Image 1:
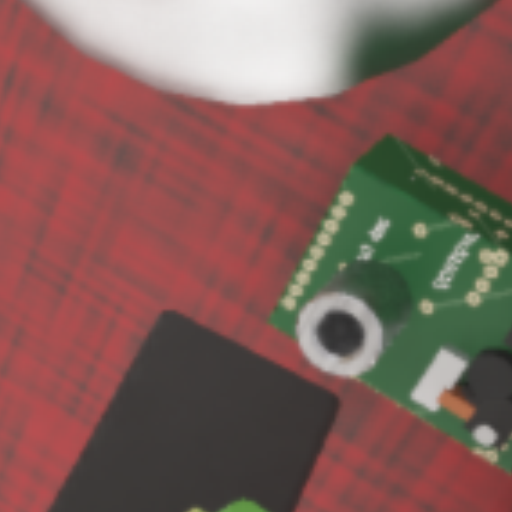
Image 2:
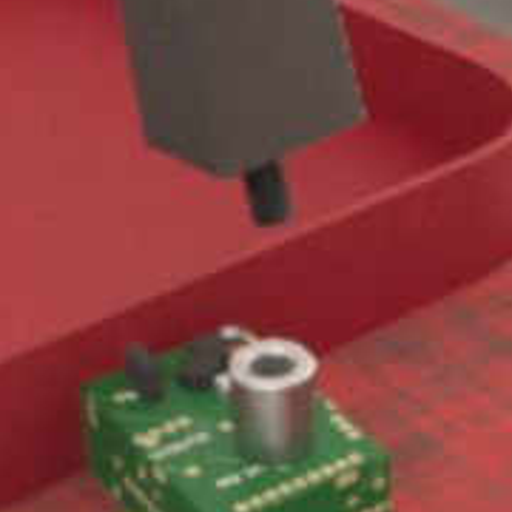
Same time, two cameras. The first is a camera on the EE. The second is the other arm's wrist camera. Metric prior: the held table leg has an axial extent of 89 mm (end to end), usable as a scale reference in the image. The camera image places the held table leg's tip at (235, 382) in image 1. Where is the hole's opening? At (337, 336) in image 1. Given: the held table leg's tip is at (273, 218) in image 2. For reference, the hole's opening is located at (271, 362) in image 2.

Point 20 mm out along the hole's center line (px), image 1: (284, 396)
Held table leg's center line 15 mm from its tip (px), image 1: (207, 437)
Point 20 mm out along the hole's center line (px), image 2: (267, 241)
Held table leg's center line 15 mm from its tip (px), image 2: (250, 116)
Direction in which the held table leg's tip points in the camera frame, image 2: [0.18, 0.93, 0.32]
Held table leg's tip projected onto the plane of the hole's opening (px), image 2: (278, 384)
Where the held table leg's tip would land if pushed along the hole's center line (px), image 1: (311, 304)
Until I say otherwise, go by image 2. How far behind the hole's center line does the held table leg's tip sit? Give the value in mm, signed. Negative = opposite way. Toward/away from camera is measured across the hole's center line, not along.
-5.6
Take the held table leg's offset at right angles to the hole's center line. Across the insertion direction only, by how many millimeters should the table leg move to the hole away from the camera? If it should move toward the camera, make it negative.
+5.6 mm
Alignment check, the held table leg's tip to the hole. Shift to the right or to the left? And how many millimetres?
0.9 mm left
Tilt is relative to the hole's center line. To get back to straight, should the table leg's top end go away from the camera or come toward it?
Toward
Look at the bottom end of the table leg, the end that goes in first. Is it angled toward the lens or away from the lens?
toward
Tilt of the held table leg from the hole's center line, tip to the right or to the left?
Right
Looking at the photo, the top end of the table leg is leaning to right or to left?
left
